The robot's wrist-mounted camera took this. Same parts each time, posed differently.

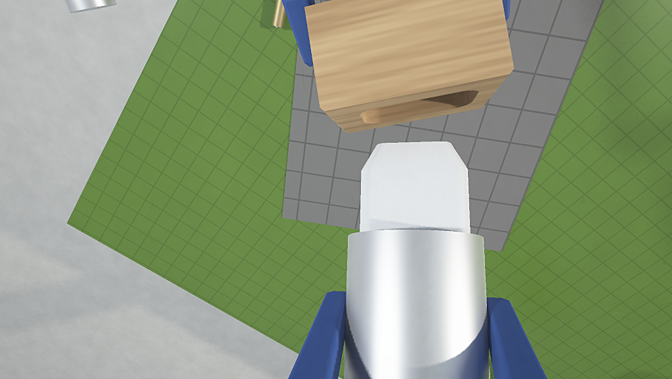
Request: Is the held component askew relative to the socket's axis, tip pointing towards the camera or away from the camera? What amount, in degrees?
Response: away, 13°
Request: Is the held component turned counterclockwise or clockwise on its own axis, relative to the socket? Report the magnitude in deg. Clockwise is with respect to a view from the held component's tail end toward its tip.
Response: clockwise, 1°
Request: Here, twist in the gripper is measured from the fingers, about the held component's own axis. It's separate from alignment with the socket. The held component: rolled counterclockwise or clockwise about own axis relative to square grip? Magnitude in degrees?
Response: 0°
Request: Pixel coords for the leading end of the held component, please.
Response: [413, 149]

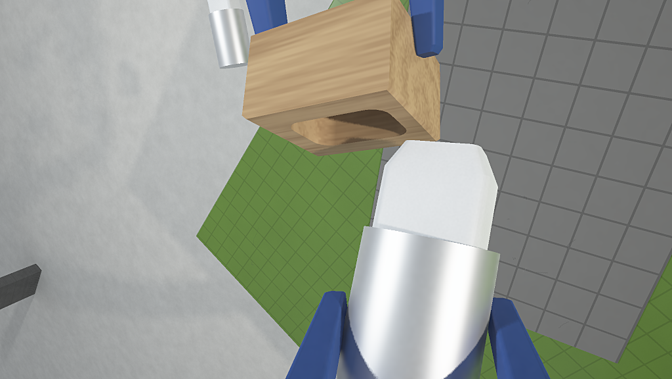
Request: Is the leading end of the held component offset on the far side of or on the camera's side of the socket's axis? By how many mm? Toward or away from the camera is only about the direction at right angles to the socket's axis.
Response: camera's side, 5.6 mm
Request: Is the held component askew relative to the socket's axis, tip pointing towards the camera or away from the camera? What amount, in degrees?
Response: towards, 5°
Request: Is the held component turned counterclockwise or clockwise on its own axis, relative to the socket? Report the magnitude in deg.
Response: clockwise, 2°
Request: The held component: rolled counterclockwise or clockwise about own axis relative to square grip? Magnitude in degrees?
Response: counterclockwise, 19°
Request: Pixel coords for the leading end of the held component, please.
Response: [445, 148]

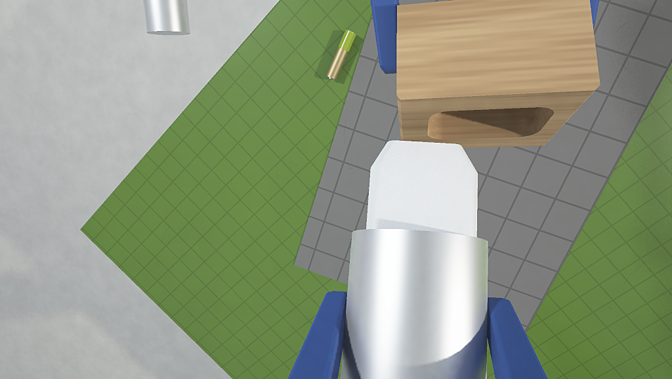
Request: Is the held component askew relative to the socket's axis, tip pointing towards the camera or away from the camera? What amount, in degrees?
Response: 0°
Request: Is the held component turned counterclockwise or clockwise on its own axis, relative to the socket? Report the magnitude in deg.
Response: clockwise, 6°
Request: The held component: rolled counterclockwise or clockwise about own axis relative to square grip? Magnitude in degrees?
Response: clockwise, 6°
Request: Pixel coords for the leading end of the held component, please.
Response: [422, 149]
